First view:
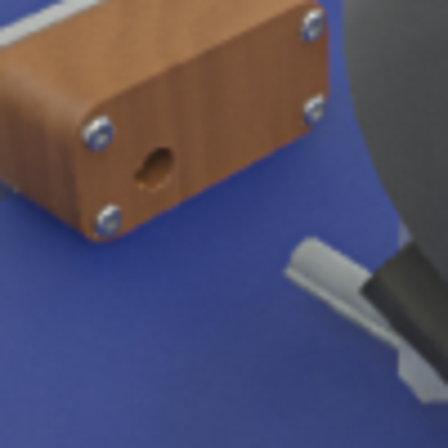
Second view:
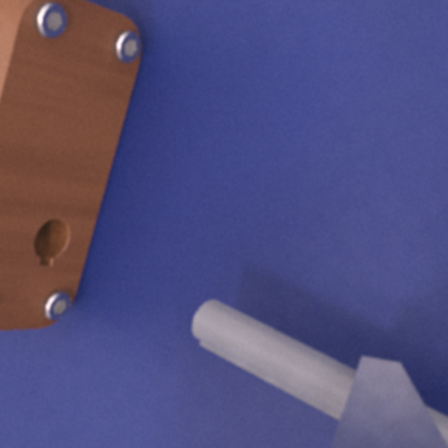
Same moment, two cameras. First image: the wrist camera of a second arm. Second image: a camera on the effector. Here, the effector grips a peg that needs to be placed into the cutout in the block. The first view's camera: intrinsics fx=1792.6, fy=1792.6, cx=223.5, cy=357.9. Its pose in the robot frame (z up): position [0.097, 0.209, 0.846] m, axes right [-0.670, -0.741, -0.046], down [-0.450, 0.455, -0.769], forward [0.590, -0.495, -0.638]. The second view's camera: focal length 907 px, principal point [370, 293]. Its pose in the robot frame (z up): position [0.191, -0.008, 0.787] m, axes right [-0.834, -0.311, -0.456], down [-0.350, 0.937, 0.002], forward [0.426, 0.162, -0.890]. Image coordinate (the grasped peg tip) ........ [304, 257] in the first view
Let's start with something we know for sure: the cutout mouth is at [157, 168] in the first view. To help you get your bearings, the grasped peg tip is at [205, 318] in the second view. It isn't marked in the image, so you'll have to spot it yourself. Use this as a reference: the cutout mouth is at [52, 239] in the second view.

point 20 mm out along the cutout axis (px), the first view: [227, 210]
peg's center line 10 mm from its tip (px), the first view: [342, 282]
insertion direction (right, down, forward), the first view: [-0.67, -0.45, 0.59]
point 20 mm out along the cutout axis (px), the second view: [124, 273]
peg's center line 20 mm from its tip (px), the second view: [293, 364]
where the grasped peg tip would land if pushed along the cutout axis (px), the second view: [48, 243]
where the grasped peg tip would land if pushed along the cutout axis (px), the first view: [154, 167]
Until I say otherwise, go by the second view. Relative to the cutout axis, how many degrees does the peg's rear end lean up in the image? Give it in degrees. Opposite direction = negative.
-2
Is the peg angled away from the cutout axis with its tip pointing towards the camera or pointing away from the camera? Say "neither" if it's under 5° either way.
neither
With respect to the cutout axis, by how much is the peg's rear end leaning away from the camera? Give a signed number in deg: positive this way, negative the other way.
1
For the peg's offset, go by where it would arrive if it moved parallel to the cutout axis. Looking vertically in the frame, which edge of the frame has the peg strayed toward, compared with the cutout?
The bottom edge
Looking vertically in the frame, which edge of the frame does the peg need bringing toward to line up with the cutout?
The top edge
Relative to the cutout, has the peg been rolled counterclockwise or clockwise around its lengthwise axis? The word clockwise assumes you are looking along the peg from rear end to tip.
counterclockwise
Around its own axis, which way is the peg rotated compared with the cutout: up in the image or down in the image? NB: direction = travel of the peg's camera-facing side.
down
